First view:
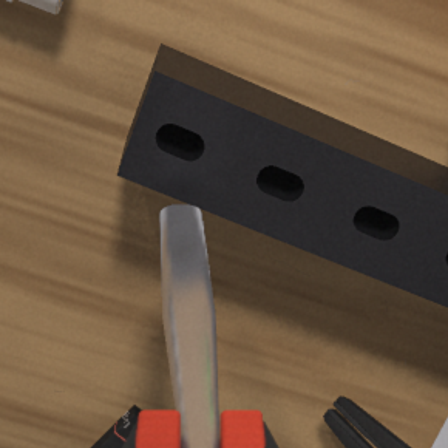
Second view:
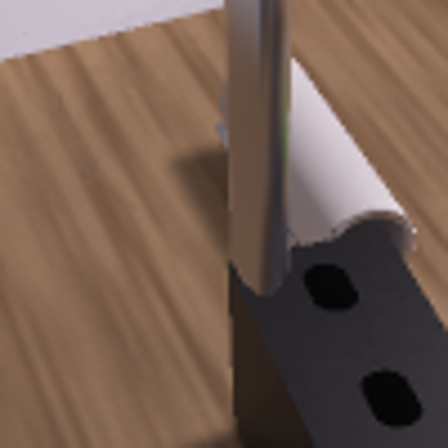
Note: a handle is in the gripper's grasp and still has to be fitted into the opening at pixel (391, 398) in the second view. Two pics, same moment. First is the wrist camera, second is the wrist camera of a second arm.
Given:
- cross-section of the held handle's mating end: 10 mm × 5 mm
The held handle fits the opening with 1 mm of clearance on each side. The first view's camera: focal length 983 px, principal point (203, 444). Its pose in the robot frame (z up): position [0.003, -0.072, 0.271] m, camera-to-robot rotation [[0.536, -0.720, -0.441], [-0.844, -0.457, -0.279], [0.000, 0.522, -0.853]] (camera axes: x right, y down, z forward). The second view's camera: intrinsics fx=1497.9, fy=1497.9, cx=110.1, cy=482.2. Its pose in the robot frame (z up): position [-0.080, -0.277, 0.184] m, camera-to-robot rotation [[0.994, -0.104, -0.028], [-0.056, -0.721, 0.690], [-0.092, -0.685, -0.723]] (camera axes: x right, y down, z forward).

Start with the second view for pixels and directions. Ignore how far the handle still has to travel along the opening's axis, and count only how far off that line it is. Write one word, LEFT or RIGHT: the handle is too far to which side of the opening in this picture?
LEFT

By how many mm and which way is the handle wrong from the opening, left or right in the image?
19.0 mm left

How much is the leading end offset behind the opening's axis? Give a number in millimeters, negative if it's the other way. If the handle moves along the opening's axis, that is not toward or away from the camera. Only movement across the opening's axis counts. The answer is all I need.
15.3

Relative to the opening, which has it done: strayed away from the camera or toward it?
away

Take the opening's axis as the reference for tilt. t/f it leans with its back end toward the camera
true

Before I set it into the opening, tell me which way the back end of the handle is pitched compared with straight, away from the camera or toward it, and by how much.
Toward the camera by 3°

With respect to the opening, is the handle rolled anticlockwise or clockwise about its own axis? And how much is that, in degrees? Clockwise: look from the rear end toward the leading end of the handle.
22° anticlockwise
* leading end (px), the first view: (180, 210)
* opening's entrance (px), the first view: (280, 183)
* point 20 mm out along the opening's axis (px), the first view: (286, 210)
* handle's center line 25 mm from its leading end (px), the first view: (183, 249)
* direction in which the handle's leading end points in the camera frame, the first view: [-0.05, -0.54, 0.84]
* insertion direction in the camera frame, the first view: [0.00, -0.52, 0.85]
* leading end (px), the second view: (259, 284)
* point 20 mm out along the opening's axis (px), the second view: (397, 287)
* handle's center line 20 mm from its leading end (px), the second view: (258, 173)
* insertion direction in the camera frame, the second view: [0.09, 0.68, 0.72]
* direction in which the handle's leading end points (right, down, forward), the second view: [0.08, 0.65, 0.76]
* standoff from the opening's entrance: 8.2 mm
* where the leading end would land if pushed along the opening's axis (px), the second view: (260, 326)
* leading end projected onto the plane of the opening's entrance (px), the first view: (180, 200)
